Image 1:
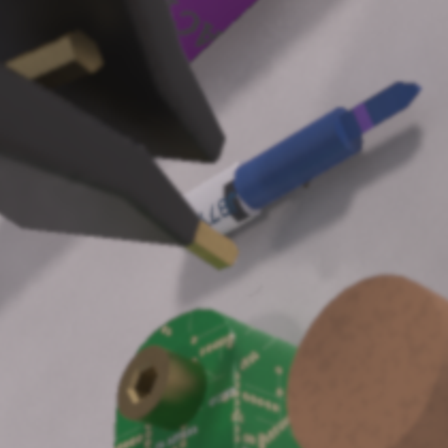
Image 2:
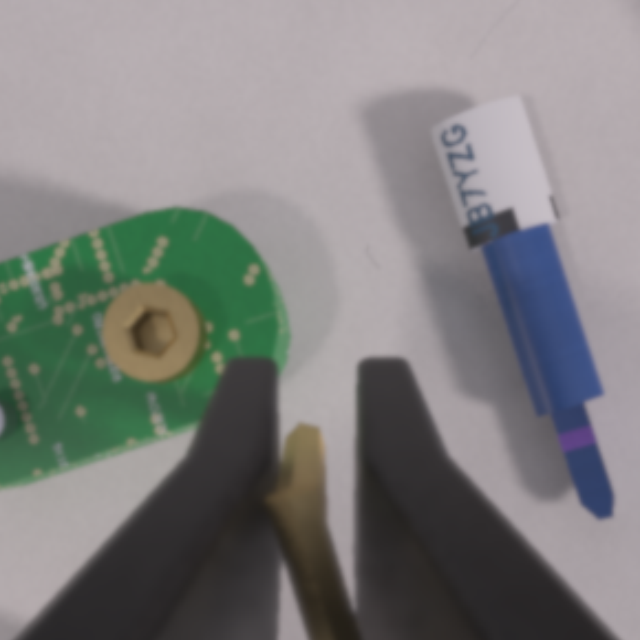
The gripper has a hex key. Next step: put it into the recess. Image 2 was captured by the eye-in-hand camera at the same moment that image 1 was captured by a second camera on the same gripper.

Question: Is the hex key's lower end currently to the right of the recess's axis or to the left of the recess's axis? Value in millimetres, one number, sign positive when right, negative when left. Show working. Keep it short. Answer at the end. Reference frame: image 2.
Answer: Tip at [305, 441], recess at [150, 331]
Gap along the axis ≈ 0.4 mm
Pushed straight in, it lands at [305, 440]
Its miss has a component of 154.7 px right
Scale that way ≈ 9.2 px/mm
Offset = 154.7 / 9.2 = 16.8 mm
=> 16.8
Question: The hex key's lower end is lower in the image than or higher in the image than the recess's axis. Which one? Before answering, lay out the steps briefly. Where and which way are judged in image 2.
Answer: Tip at [305, 441], recess at [150, 331]
Gap along the axis ≈ 0.4 mm
Pushed straight in, it lands at [305, 440]
Its miss has a component of 109.2 px toward the bottom of the picture
Scale that way ≈ 9.3 px/mm
Offset = 109.2 / 9.3 = 11.7 mm
=> lower
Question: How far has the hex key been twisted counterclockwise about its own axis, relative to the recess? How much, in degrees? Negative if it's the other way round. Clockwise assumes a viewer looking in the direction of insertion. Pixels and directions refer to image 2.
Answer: -2
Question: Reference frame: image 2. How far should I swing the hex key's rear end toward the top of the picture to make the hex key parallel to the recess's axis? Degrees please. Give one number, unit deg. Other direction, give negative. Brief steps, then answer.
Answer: Tip at [305, 441]
30 mm back along its center line: [301, 499]
If it were straight, that would be at [281, 448]
The difference has a component of 51.4 px toward the bottom of the picture
At about 12.42 px/mm, that's 51.4 / 12.42 = 4.1 mm
Its rear end leans asin(4.1 / 30) = 8° that way, so its tip points toward the top of the picture
=> 8
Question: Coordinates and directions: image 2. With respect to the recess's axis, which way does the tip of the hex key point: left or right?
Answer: left
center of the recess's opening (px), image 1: [142, 382]
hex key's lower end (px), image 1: [227, 257]
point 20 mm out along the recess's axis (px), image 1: [0, 332]
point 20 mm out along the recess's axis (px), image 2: [104, 313]
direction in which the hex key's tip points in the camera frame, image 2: [0.00, -0.21, 0.98]
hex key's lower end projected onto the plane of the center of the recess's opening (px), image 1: [229, 258]
